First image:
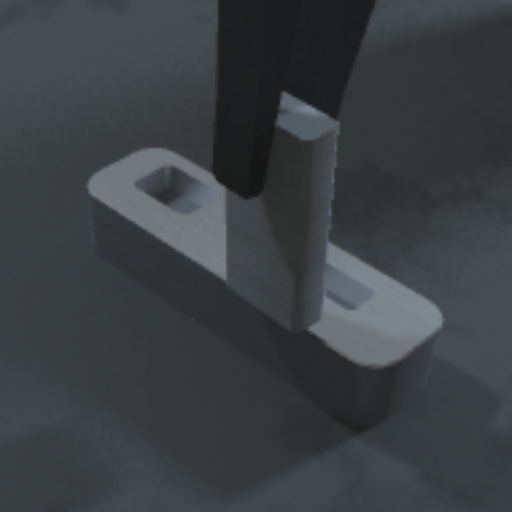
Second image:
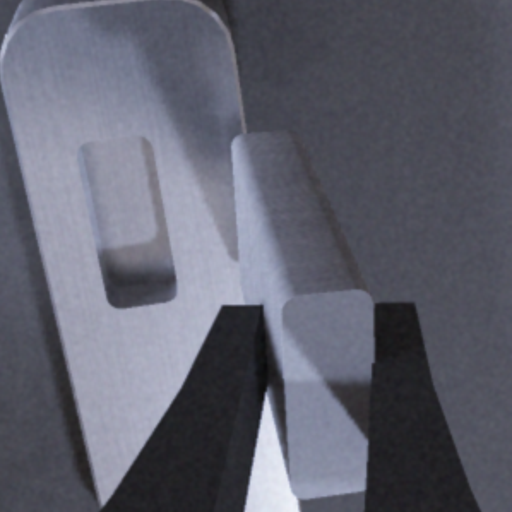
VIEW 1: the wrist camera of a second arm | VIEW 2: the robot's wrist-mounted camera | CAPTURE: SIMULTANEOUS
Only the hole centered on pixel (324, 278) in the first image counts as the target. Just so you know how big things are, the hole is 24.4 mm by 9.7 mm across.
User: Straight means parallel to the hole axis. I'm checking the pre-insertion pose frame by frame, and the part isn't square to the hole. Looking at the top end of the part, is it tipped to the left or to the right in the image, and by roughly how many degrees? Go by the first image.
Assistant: To the left, about 3°
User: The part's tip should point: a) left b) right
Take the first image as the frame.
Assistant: a
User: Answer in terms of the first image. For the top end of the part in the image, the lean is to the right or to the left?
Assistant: left
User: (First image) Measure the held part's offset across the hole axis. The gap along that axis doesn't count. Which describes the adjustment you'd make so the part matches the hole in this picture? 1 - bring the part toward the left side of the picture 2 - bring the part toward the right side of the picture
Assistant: 2
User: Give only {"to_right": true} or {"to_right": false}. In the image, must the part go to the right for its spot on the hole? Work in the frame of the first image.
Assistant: {"to_right": true}
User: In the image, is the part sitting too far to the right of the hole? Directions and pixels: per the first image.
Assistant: No
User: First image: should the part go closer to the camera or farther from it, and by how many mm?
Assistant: farther from the camera, 15 mm
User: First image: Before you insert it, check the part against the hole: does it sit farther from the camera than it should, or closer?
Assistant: Closer
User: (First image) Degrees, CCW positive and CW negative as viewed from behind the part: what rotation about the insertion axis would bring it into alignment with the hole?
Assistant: 4°
